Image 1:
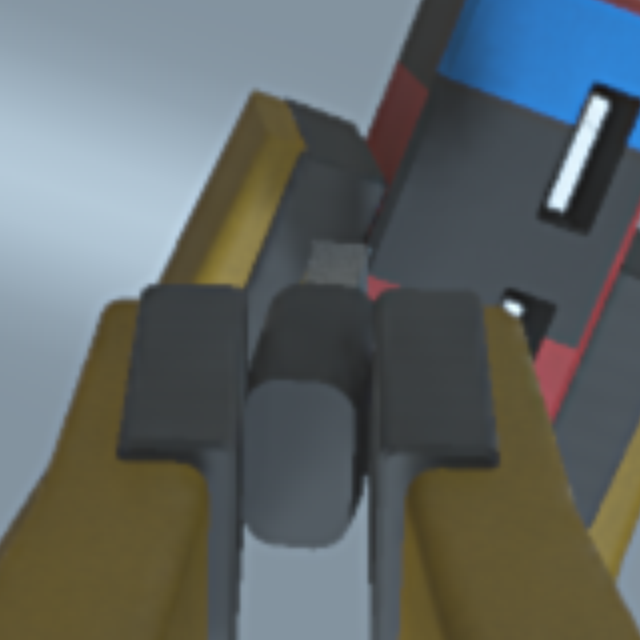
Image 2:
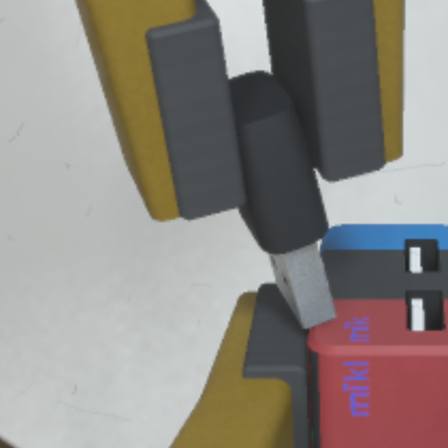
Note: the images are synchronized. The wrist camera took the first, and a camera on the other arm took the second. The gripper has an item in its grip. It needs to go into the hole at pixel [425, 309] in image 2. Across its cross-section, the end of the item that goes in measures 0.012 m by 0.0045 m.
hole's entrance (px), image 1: (504, 363)
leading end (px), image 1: (339, 311)
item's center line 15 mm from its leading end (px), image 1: (319, 384)
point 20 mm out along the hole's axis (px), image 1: (559, 438)
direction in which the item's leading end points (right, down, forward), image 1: [0.12, -0.38, 0.92]
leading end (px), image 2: (306, 301)
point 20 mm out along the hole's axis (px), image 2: (426, 159)
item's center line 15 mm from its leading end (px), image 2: (278, 201)
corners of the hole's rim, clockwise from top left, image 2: (405, 290), (442, 290), (445, 330), (406, 330)
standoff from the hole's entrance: 0.13 cm
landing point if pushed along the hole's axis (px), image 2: (306, 310)
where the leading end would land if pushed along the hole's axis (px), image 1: (336, 307)
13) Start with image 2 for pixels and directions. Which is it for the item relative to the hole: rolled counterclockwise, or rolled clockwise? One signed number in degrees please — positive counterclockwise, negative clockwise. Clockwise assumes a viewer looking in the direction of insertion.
20
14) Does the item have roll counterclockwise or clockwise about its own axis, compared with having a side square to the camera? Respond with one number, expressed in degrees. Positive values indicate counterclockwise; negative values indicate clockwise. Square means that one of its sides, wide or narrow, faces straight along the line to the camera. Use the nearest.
9
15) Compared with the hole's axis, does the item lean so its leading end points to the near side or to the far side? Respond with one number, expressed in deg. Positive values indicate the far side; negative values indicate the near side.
11
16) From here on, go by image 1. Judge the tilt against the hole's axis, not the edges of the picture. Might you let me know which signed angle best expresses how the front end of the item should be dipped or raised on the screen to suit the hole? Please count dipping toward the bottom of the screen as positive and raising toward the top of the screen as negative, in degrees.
+6°
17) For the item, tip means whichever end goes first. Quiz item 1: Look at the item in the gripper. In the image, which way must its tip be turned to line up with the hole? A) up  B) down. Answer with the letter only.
B
